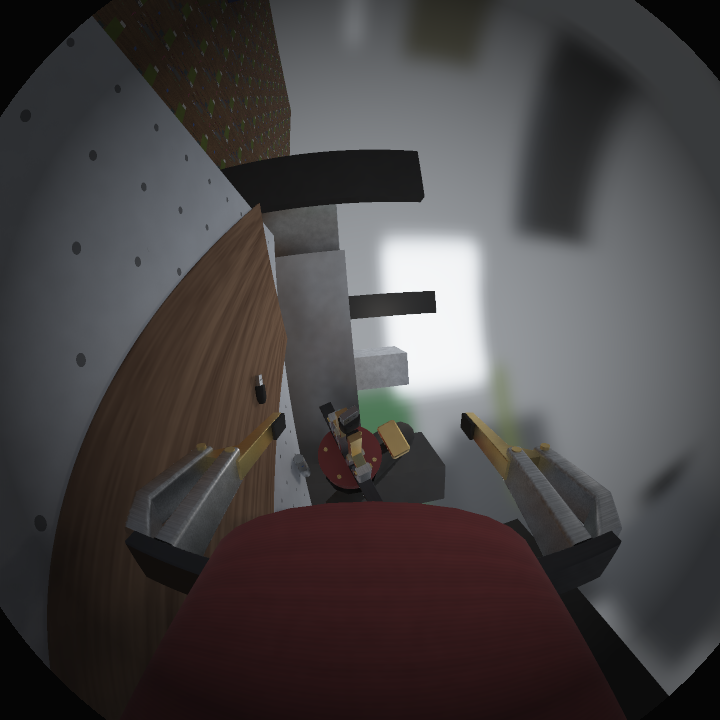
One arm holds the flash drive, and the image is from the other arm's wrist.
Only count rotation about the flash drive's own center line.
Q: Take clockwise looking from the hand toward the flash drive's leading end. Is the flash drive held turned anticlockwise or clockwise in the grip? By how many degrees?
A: 10° clockwise
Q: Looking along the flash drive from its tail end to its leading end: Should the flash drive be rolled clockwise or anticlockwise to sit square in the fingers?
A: anticlockwise
